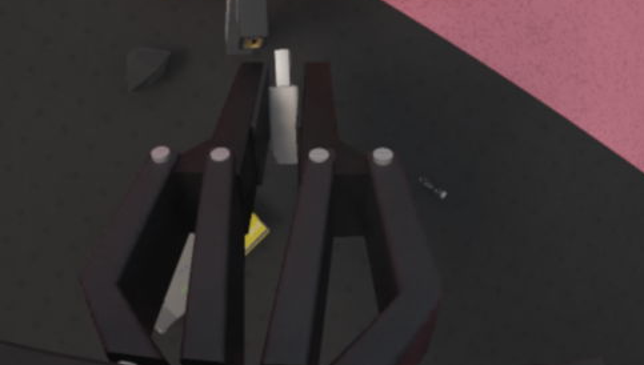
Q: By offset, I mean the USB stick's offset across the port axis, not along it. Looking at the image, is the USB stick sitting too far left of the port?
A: No
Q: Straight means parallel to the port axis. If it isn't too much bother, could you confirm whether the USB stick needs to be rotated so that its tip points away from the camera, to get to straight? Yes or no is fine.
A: Yes
